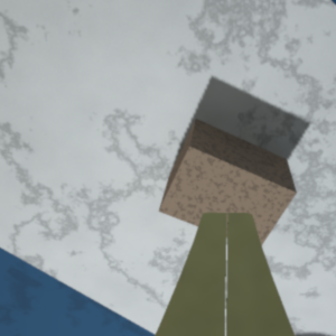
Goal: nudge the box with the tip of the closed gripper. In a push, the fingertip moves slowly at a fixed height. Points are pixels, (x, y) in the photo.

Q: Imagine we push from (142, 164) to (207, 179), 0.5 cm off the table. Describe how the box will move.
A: It slides, and turns counterclockwise by about 20° (seen from above).
